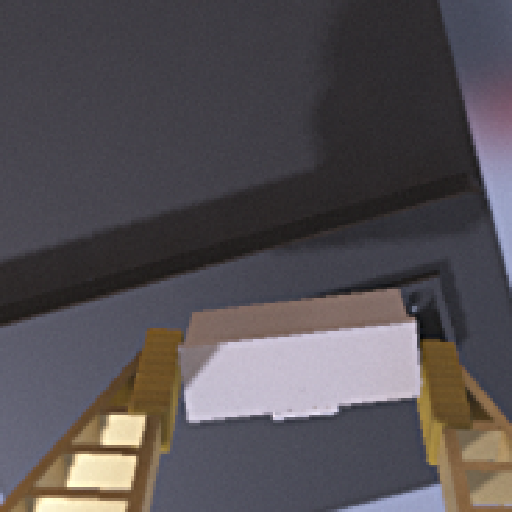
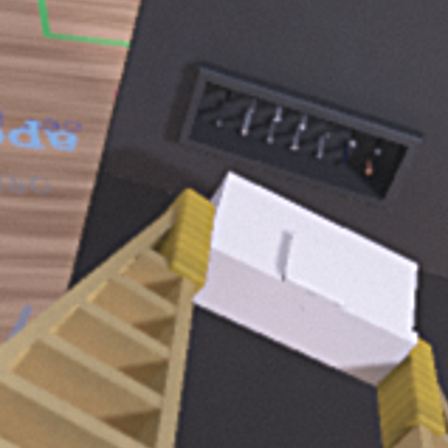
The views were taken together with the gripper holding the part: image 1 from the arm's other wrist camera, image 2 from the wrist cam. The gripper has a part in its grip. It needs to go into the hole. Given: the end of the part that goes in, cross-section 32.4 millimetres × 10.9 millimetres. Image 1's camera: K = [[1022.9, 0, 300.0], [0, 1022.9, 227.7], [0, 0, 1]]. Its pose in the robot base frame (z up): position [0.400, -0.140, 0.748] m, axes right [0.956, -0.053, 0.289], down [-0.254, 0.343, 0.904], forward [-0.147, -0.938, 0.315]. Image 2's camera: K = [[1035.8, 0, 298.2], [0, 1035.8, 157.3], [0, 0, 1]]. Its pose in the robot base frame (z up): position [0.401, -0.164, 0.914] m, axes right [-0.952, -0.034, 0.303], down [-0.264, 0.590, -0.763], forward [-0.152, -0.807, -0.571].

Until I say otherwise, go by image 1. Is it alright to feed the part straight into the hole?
Not yet. Tilt the part's tail end 4 degrees farther from the camera, pivoting on its leading end. Roll it 10 degrees counterclockwise, as seen from its tail end. Move the part 8 mm right and 8 mm farther from the camera. Then push it straight in.
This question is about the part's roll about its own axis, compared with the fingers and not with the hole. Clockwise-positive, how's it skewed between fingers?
-10°
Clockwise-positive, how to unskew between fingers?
+10°
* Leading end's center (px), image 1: [299, 332]
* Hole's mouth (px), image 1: [347, 343]
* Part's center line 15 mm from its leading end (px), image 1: [300, 369]
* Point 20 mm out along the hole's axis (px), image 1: [353, 399]
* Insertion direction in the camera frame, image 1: [-0.01, -0.33, 0.95]
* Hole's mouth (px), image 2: [297, 142]
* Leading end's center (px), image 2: [308, 239]
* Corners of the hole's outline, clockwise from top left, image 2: [206, 80], [409, 146], [383, 201], [188, 139]
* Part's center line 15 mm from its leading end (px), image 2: [294, 310]
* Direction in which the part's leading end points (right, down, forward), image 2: [0.14, -0.62, 0.78]
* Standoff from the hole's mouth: 11 mm
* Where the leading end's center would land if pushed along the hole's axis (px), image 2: [314, 197]
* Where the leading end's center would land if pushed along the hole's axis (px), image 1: [299, 304]
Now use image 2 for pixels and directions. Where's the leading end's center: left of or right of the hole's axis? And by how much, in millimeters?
Right, 4 mm
